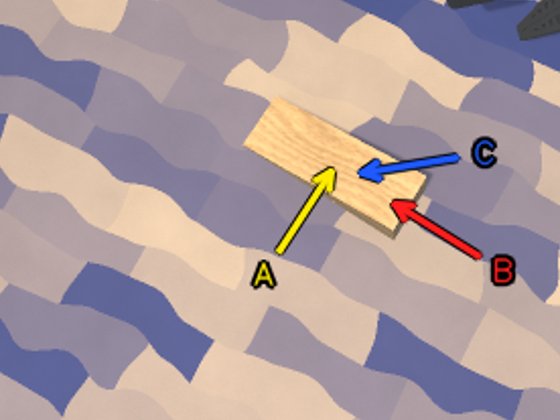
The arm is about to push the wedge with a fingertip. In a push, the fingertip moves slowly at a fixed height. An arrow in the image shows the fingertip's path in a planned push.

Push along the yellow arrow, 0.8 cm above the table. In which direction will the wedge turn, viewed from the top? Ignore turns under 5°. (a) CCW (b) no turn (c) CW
c
